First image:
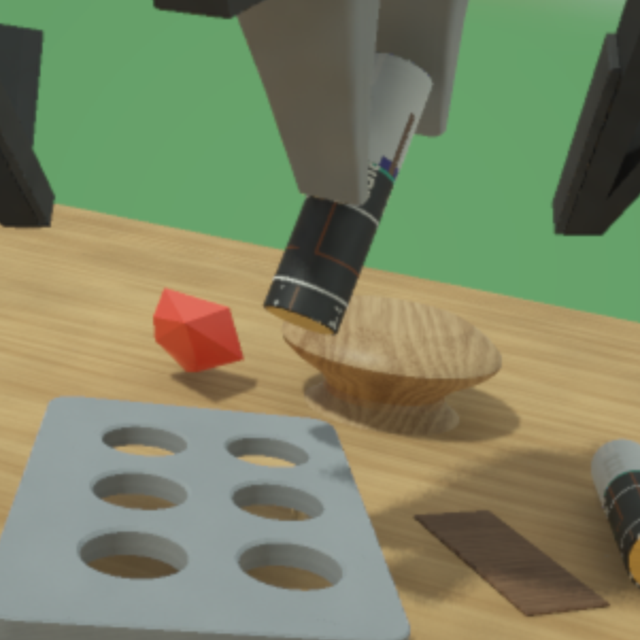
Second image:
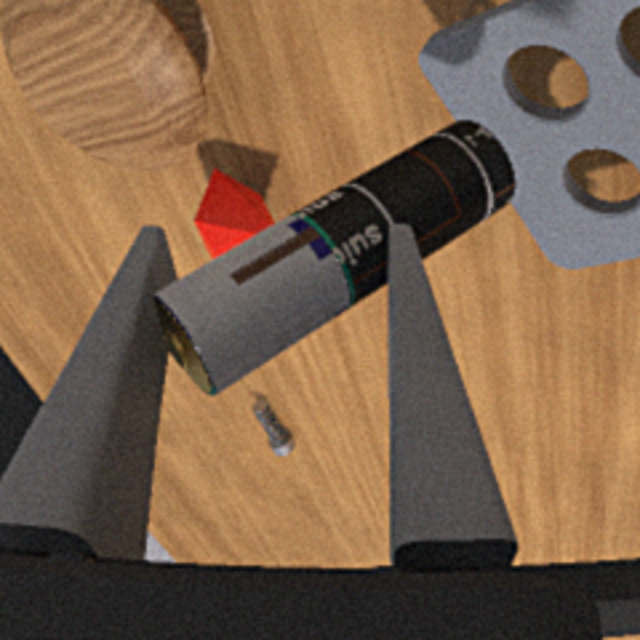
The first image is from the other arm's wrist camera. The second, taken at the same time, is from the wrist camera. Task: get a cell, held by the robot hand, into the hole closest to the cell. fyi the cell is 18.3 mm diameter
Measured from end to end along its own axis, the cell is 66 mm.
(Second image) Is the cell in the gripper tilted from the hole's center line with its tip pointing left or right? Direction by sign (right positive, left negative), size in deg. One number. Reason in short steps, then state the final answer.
Tip at (480, 163)
50 mm back along its center line: (258, 299)
If it were straight, that would be at (372, 371)
The difference has a component of 138.6 px left
At about 6.47 px/mm, that's 138.6 / 6.47 = 21.4 mm
Its back end leans asin(21.4 / 50) = 25° that way, so its tip points right
Final answer: 25

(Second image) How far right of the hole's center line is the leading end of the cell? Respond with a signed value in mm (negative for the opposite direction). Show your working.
Tip at (480, 163), hole at (544, 85)
Gap along the axis ≈ 30.3 mm
Pushed straight in, it lands at (525, 76)
Its miss has a component of 20.3 px left
Scale that way ≈ 4.73 px/mm
Offset = 20.3 / 4.73 = 4.3 mm
Final answer: -4.3
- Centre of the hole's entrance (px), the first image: (268, 449)
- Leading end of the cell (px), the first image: (299, 321)
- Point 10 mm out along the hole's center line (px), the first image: (274, 408)
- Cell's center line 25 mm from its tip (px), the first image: (338, 222)
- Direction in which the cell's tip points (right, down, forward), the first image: [-0.35, 0.91, -0.21]
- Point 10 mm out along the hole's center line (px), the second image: (531, 111)
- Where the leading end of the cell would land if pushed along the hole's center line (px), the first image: (281, 446)

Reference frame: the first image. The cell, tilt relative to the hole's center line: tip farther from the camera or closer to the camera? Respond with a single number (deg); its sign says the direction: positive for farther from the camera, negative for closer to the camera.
-23

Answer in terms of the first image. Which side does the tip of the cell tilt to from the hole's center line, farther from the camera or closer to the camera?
Closer
